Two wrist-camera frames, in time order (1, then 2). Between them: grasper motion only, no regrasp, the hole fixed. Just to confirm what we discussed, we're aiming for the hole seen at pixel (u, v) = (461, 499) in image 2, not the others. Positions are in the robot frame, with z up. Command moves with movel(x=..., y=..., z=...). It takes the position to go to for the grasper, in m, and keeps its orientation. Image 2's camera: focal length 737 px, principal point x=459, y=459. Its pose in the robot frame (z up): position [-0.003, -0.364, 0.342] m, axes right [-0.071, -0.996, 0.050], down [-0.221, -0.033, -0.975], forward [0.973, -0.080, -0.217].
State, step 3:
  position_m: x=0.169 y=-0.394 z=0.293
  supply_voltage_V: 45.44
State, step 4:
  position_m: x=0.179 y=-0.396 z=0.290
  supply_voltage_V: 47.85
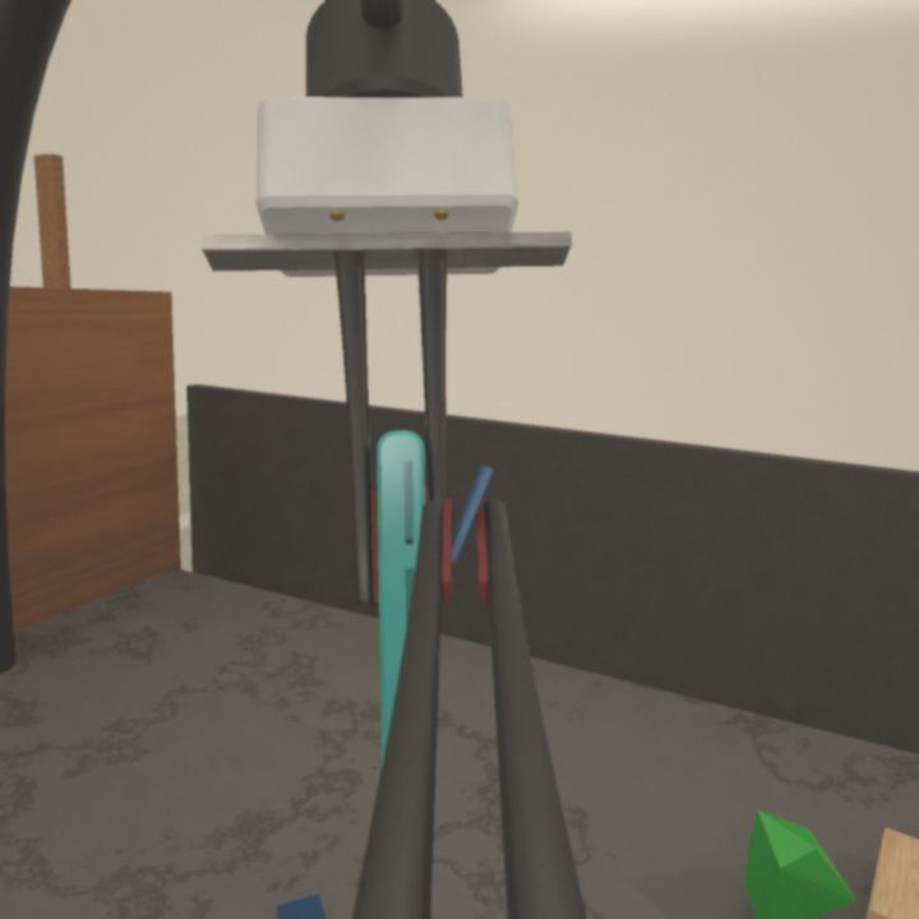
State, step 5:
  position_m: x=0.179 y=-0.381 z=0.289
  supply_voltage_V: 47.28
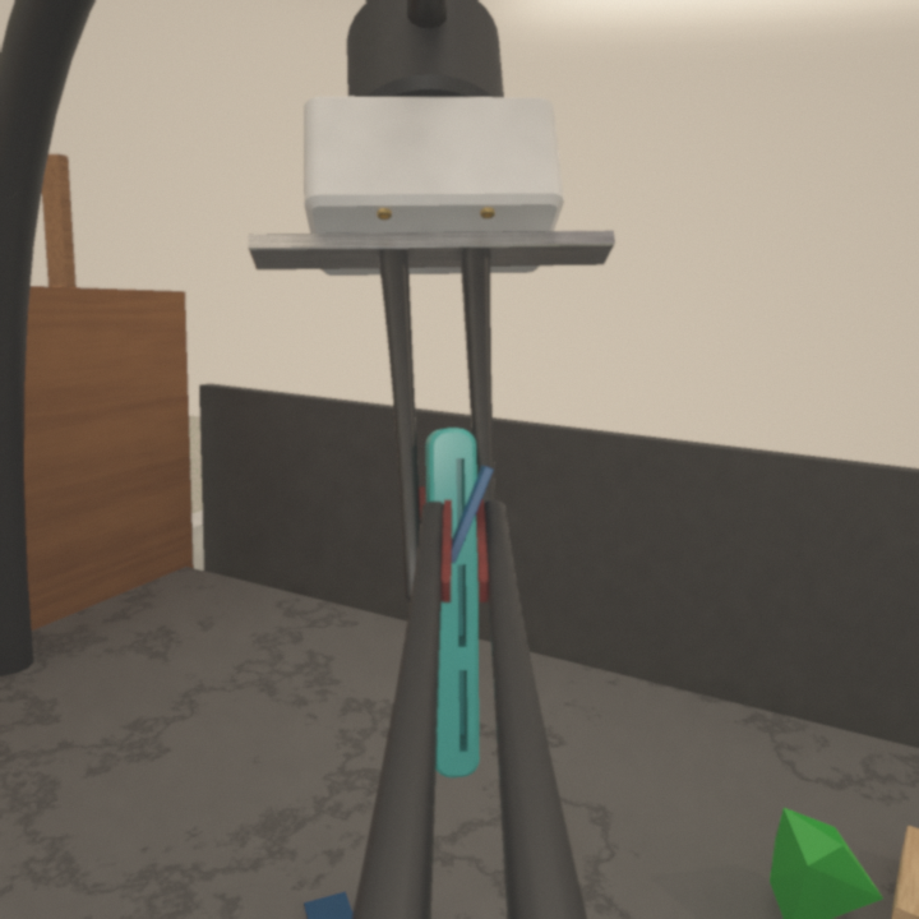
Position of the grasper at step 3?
x=0.169 y=-0.394 z=0.293
